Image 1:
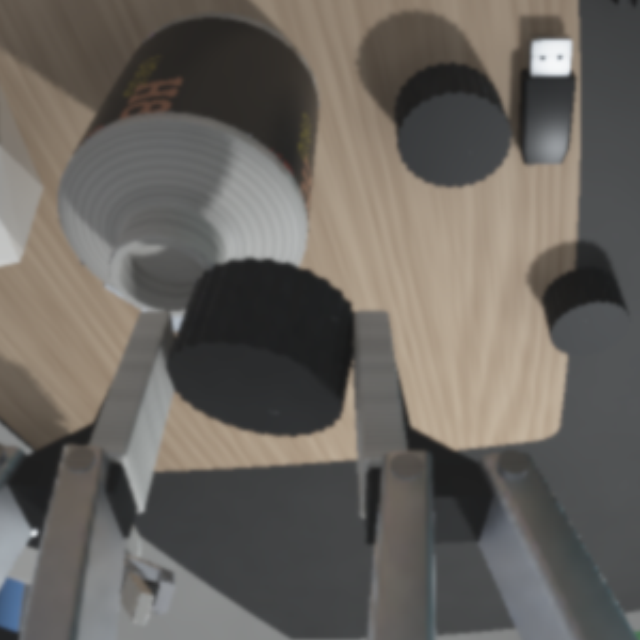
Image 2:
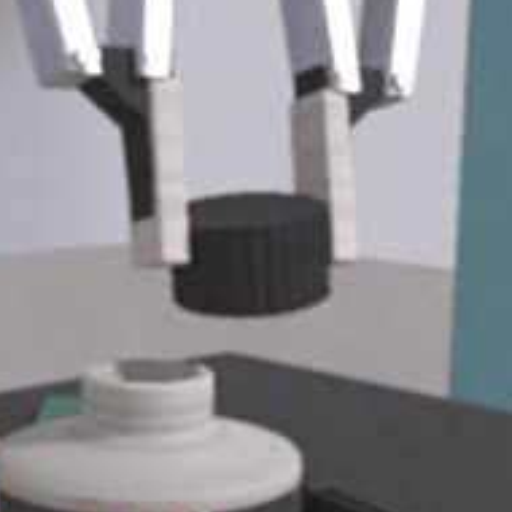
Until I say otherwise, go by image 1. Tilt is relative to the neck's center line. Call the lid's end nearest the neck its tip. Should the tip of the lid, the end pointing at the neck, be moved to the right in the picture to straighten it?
No
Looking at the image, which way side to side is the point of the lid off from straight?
Right
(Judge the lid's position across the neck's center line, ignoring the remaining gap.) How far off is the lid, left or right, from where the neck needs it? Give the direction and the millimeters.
24.4 mm right
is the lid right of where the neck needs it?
yes
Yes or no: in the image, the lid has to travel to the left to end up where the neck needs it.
Yes
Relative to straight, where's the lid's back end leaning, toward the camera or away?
It's leaning away from the camera.
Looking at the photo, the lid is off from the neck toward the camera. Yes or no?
Yes
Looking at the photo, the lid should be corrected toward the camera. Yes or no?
No
